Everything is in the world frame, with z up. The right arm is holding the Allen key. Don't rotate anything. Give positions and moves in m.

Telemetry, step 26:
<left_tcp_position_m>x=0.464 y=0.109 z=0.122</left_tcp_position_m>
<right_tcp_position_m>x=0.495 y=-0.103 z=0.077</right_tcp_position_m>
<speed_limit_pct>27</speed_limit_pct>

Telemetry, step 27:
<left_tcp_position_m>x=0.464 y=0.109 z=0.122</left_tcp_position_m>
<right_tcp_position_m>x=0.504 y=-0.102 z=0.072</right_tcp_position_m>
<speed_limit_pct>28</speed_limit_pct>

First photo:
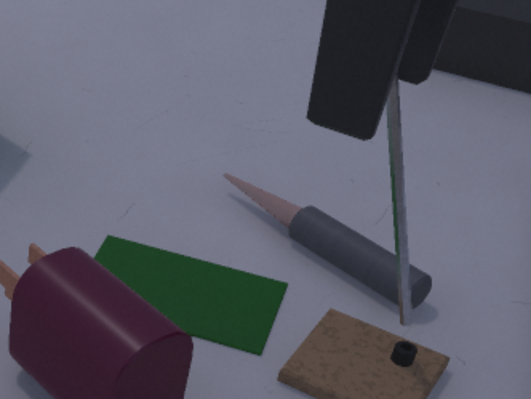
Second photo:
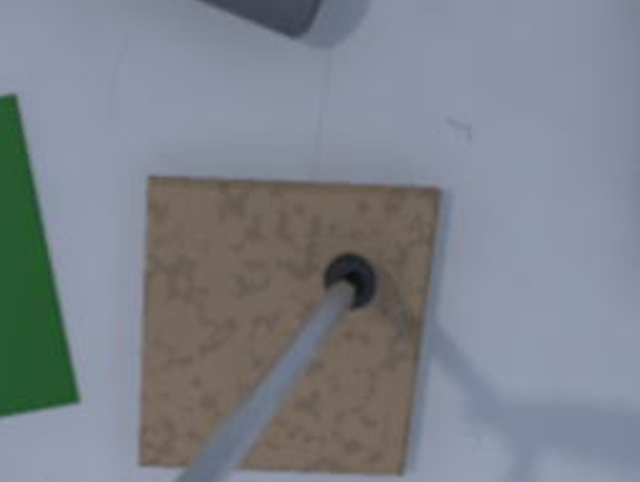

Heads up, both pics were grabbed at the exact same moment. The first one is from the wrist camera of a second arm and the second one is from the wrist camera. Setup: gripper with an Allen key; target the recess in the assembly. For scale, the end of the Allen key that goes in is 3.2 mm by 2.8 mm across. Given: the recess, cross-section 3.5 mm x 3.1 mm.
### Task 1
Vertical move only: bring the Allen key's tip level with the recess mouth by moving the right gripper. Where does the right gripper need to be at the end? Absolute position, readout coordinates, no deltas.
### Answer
x=0.504 y=-0.102 z=0.065
